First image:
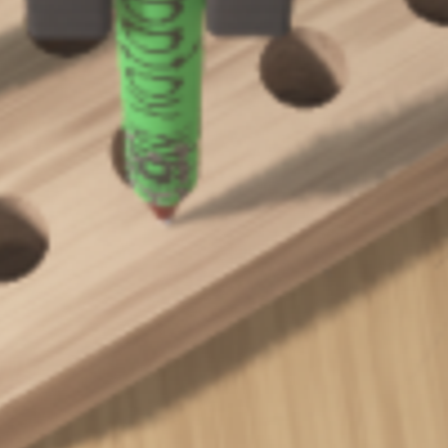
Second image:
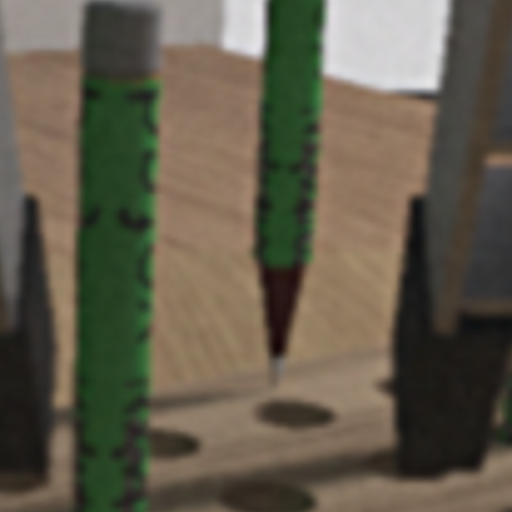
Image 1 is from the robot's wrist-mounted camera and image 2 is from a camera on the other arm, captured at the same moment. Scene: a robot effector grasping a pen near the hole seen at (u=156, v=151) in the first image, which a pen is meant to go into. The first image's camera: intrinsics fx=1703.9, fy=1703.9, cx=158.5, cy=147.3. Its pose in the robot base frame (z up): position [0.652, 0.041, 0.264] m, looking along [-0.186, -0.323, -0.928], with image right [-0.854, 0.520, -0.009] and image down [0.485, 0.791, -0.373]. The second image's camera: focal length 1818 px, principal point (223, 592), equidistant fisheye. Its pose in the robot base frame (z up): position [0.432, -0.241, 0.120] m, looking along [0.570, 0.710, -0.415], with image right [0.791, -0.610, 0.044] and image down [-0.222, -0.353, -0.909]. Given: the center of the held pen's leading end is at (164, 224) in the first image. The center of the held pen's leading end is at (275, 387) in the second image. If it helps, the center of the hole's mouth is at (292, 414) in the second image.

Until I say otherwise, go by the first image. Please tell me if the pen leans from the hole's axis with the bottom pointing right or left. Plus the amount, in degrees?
0°
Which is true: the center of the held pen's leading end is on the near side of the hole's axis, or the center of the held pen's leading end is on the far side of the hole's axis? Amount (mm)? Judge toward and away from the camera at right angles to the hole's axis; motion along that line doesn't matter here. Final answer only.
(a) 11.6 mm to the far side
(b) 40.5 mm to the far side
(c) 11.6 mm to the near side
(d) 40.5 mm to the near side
c
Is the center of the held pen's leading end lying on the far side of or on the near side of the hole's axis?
near side
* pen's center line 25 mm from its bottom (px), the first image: (163, 161)
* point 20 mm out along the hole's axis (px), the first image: (154, 97)
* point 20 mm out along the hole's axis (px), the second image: (300, 289)
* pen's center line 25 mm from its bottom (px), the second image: (283, 235)
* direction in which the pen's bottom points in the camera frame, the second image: [-0.04, 0.91, 0.41]
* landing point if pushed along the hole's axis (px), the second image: (275, 390)
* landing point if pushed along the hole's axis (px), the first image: (164, 225)
